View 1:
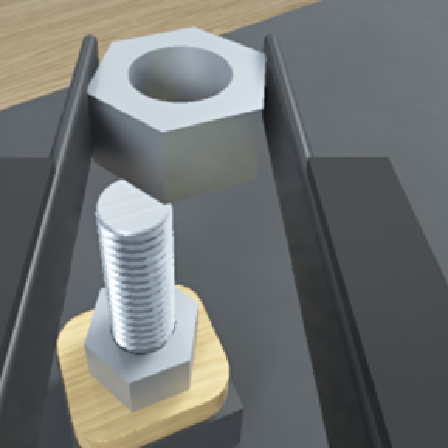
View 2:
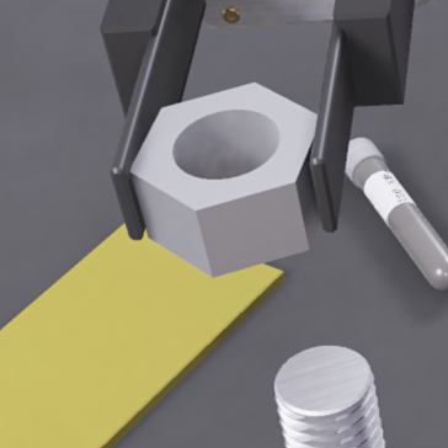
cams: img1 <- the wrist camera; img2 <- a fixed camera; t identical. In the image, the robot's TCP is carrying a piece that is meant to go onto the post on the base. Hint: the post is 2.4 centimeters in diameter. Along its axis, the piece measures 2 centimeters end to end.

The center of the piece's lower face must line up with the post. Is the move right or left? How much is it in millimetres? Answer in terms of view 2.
Right, 10.5 mm
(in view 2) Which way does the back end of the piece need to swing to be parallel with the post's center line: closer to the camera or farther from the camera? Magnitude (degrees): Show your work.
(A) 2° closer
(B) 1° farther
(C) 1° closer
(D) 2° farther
If it were straight, the piece would be seen about 52° from end-on
It's seen about 50° from end-on
Its back end leans 52 - 50 = 2° closer to the camera, so its leading end points farther from the camera
So: D
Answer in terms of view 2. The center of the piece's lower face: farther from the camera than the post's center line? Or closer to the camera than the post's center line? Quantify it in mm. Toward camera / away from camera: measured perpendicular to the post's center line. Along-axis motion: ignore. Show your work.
View 2: leading end at x=242, y=211, post at x=322, y=378
View 1: leading end at x=180, y=141, post at x=133, y=203
Let g be the gap along the axis, d the offset away from view 2's camera, and s the offset to the right in view 2
s ≈ -10.5 mm
In view 2 it looks 40.8 mm out along the axis: 0.72 g + 0.69 d + 0.01 s = 40.8
In view 1 it looks 13.8 mm out along the axis: 0.68 g - 0.73 d - 0.1 s = 13.8
Solving: g = 38.9 mm, d = 18.7 mm
So: Farther, 18.7 mm
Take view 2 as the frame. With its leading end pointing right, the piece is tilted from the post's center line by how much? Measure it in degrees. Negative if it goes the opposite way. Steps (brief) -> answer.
Leading end at x=242, y=211
20 mm back along its center line: x=226, y=145
If it were straight, that would be at x=227, y=143
The difference has a component of 1.4 px left
At about 4.51 px/mm, that's 1.4 / 4.51 = 0.3 mm
Its back end leans asin(0.3 / 20) = 1° that way, so its leading end points right
So: +1
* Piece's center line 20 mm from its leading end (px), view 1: x=180, y=73
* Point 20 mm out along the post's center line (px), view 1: x=129, y=155
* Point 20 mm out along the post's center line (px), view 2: x=310, y=315
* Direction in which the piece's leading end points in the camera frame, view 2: [0.11, 0.76, 0.64]
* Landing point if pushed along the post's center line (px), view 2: x=268, y=334
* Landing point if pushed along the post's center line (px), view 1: x=181, y=243
